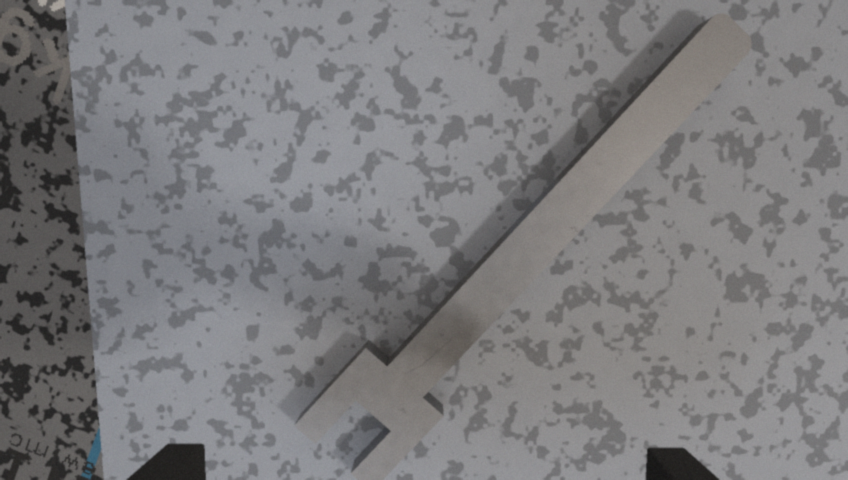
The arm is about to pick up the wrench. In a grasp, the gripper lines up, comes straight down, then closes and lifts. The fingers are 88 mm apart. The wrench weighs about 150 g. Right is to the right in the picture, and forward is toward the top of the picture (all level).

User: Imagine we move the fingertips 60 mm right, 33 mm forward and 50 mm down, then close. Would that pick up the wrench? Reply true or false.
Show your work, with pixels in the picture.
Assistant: Open fingertips: [480, 269] and [789, 271]
Their height above the table: 2 mm
Way in: a finger hits the wrench at [454, 294].
Answer: false
